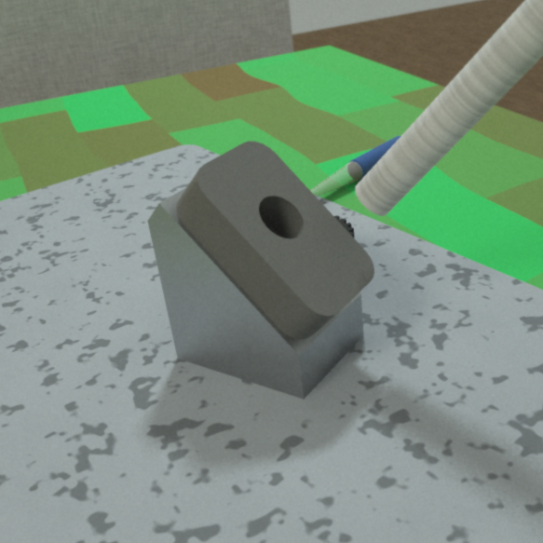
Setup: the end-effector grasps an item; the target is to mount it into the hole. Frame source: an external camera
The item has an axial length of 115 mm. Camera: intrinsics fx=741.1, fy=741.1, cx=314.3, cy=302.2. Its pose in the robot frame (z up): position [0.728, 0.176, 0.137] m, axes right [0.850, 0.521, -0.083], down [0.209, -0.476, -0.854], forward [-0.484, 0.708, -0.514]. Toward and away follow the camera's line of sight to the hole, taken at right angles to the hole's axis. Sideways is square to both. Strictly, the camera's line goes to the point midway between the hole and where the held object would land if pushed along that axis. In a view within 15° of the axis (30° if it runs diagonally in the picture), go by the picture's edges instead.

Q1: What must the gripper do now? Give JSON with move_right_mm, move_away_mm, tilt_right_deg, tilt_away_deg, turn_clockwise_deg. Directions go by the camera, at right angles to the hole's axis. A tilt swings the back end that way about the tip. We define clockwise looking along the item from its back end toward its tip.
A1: {"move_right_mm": -15.8, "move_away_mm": -19.6, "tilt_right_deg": 1, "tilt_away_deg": -8, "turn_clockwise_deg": 0}

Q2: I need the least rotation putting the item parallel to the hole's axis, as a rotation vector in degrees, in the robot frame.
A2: [6, 2, -6]

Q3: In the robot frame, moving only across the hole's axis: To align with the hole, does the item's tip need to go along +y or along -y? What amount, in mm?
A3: 21.2 mm -y

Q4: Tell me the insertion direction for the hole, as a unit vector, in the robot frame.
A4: [-0.68, 0.00, -0.73]
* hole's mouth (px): [281, 217]
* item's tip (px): [372, 199]
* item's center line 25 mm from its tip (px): [427, 141]
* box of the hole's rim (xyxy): [258, 195, 303, 238]
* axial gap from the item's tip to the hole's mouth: 12.2 mm
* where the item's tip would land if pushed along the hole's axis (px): [349, 222]
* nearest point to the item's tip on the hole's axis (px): [303, 192]
